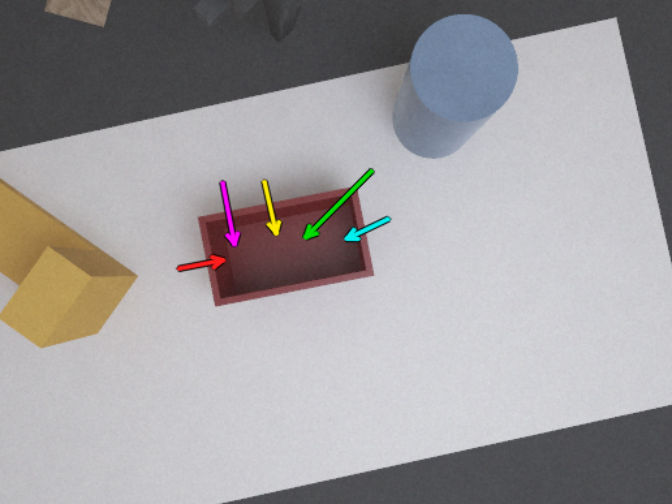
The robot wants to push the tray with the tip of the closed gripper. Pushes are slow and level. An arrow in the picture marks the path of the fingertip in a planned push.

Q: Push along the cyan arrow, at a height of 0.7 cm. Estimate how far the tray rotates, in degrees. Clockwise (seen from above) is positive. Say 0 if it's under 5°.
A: 0
